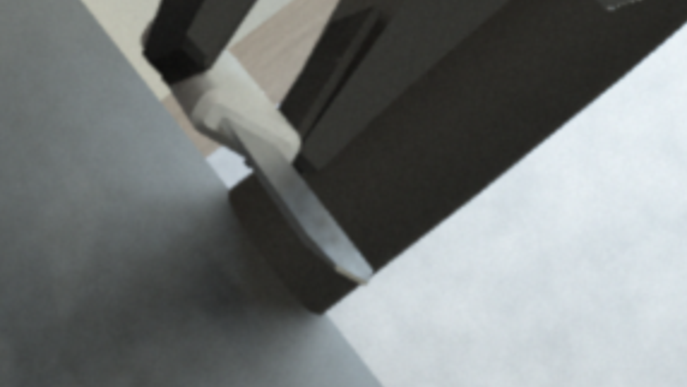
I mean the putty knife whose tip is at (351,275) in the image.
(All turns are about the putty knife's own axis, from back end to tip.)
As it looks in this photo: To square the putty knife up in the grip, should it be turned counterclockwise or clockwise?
clockwise
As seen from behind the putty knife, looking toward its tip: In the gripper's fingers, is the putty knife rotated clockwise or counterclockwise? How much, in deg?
clockwise, 15 degrees
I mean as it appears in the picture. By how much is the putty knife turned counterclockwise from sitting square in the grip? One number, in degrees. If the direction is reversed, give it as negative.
15
